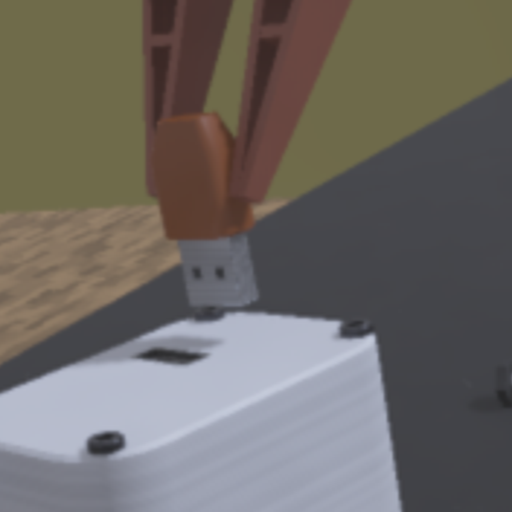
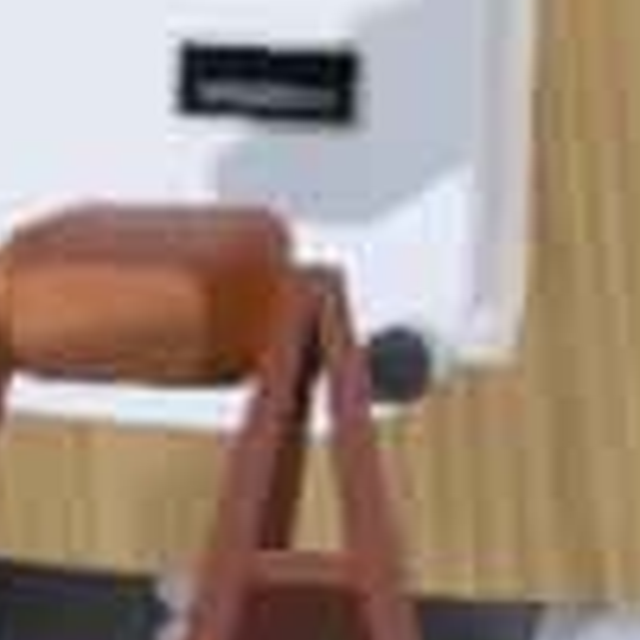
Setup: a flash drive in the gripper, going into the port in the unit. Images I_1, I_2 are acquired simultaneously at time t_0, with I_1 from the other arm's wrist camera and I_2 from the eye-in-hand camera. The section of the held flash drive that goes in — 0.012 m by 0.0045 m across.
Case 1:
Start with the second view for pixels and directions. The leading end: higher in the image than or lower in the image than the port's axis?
Lower

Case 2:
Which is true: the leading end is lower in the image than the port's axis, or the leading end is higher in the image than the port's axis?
Lower

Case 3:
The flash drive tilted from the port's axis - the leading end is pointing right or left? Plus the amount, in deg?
3° left

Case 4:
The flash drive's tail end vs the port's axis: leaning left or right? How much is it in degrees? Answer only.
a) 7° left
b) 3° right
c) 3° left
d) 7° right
b

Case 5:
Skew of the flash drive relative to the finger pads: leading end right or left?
Left
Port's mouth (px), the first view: (170, 356)
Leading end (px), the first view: (224, 302)
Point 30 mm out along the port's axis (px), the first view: (139, 180)
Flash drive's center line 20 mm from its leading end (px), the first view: (201, 187)
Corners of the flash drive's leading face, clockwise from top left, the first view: (189, 305), (207, 298), (259, 299), (241, 306)
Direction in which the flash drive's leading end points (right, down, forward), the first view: [0.20, 0.97, 0.14]
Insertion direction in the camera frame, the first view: [0.17, 0.97, 0.17]
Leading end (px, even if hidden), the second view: (203, 251)
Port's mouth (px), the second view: (266, 83)
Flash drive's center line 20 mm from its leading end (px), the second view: (149, 292)
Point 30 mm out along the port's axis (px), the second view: (174, 103)
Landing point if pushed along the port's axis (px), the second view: (220, 241)
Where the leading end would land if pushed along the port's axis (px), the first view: (229, 337)
